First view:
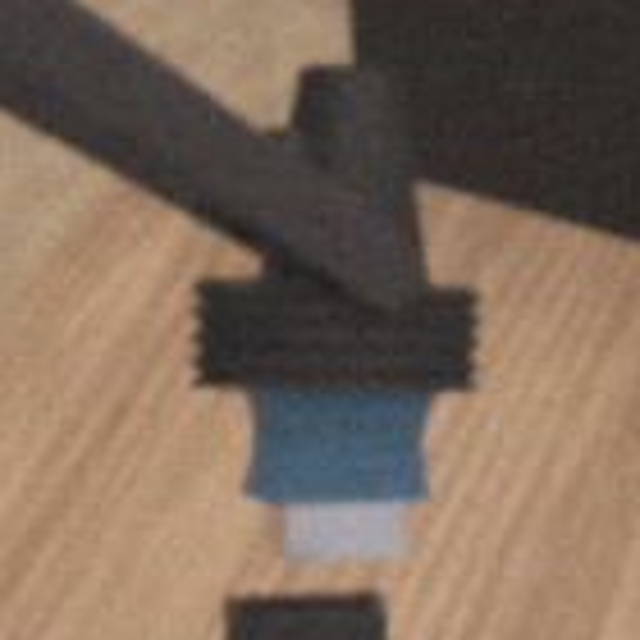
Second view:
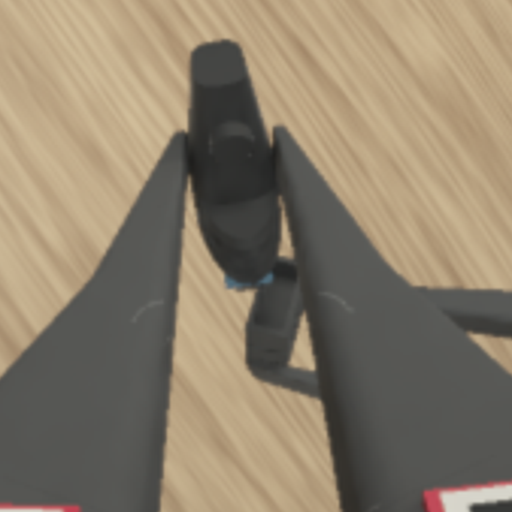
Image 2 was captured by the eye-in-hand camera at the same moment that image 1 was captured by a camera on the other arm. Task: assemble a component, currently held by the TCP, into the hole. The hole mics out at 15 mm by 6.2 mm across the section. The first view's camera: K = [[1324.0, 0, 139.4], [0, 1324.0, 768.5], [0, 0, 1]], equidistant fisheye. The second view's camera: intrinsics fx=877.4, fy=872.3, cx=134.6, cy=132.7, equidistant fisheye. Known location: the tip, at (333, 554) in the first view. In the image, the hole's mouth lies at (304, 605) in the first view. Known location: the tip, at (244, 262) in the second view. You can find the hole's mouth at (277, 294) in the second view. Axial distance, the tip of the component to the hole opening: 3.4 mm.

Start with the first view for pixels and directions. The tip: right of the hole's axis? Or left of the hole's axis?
right
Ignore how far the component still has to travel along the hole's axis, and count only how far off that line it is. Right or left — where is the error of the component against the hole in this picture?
Right
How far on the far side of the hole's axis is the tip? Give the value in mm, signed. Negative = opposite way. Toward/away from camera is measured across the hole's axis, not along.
+7.9
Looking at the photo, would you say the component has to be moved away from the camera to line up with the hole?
No
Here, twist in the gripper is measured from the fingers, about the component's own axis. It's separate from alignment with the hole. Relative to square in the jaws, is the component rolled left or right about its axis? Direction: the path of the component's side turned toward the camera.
right
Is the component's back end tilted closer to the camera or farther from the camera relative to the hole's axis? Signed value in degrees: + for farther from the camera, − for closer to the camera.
+4
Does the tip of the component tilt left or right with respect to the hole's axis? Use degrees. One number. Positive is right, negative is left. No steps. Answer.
-4
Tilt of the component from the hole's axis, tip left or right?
left
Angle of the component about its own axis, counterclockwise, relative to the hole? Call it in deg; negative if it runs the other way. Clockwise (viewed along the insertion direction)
+24
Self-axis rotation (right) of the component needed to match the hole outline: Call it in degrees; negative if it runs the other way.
-24
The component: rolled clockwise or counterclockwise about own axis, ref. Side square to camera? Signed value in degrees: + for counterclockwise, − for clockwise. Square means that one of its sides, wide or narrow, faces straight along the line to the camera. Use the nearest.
+28
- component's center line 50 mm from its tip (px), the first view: (346, 112)
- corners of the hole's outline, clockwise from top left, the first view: (236, 599), (370, 593), (375, 611), (235, 617)
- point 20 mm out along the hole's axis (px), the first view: (296, 425)
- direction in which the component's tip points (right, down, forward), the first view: [-0.01, 0.93, 0.37]
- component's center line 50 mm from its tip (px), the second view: (221, 84)
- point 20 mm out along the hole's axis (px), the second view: (278, 245)
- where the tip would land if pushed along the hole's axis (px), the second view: (244, 270)
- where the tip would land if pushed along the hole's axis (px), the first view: (334, 582)
